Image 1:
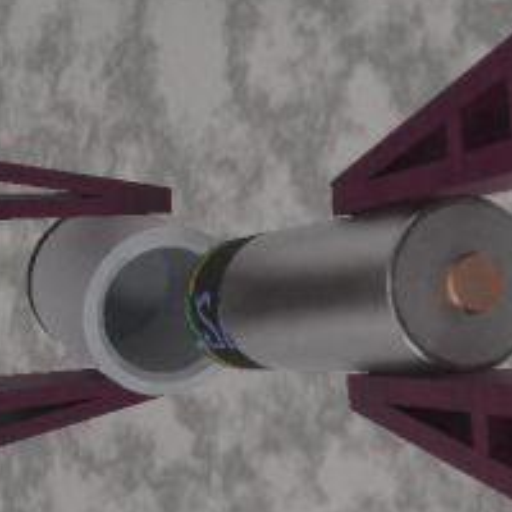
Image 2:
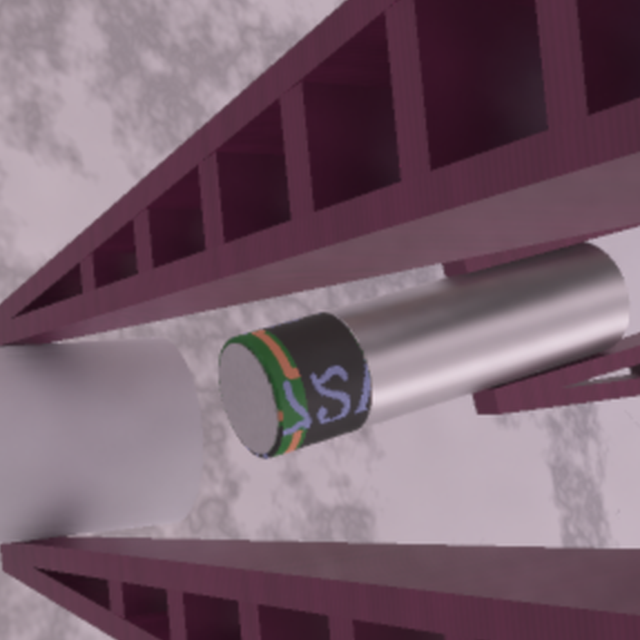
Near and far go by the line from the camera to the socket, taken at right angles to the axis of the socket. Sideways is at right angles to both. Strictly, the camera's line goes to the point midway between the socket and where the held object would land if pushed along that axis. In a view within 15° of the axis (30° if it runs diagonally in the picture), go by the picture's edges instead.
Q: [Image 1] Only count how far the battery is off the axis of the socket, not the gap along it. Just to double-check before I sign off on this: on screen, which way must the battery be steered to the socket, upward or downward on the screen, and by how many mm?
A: Downward, 4.3 mm
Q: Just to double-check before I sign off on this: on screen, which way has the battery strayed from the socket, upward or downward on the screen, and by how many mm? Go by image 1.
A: Upward, 4.3 mm
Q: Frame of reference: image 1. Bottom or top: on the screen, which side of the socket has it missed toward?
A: top
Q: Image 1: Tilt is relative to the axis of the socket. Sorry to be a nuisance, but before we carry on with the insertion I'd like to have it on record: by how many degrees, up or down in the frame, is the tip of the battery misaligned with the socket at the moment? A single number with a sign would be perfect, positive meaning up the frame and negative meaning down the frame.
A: -10°
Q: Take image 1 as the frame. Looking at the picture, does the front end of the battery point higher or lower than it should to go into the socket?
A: lower
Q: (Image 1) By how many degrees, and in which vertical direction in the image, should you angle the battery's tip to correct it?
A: 10° up
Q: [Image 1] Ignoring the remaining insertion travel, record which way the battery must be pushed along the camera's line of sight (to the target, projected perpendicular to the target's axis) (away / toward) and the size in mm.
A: Toward, 2.8 mm
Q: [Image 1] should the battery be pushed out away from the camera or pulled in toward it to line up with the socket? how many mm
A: pulled in toward the camera, 2.8 mm
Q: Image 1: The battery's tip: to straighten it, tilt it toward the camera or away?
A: Toward, by 5°.
